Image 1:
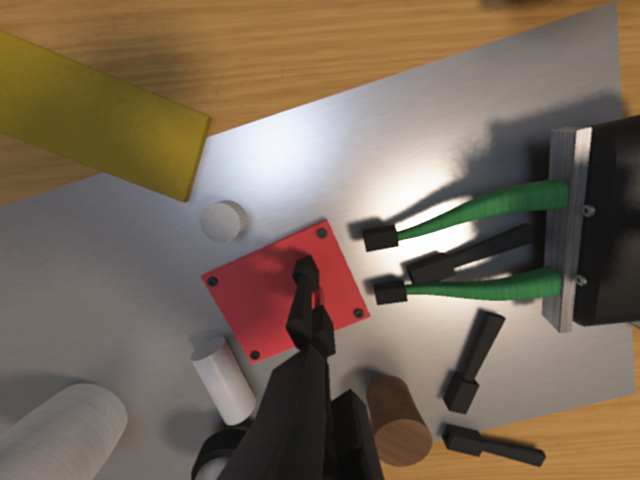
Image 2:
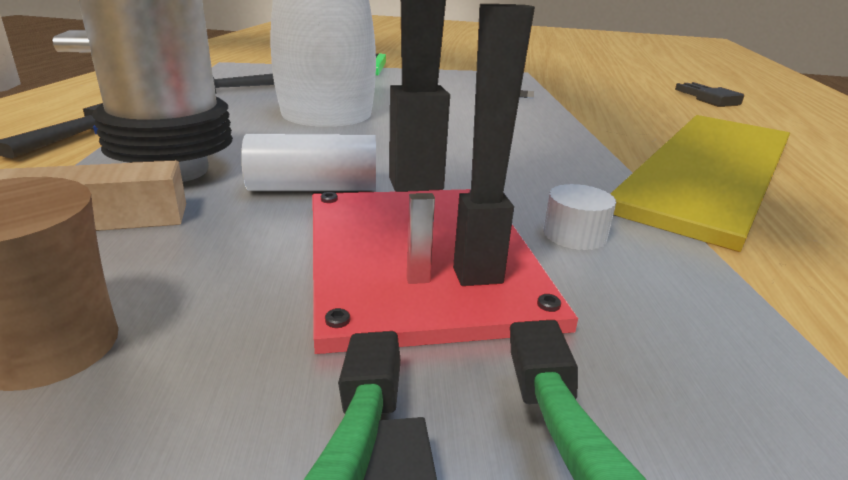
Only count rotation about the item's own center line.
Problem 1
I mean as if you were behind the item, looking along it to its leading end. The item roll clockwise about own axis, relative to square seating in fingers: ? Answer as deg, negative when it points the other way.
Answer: 12

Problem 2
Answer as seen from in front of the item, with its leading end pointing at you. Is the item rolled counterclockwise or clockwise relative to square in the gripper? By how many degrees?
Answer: Counterclockwise, 12°

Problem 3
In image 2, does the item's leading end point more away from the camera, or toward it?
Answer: Away

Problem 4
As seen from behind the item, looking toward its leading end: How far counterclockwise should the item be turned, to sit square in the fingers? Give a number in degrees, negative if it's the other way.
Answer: 12

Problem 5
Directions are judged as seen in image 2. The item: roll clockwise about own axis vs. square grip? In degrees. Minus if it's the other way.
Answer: 12

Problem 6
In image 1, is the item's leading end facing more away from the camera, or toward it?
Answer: Away
